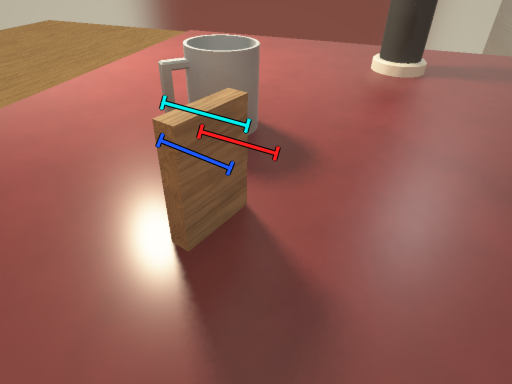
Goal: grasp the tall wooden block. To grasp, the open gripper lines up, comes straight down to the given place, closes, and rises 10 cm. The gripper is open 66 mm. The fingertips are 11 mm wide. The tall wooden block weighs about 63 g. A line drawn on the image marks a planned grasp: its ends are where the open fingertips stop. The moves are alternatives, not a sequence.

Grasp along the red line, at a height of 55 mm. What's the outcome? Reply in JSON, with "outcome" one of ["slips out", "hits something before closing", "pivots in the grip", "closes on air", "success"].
{"outcome": "success"}

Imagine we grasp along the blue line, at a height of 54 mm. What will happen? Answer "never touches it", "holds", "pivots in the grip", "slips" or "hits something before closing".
holds
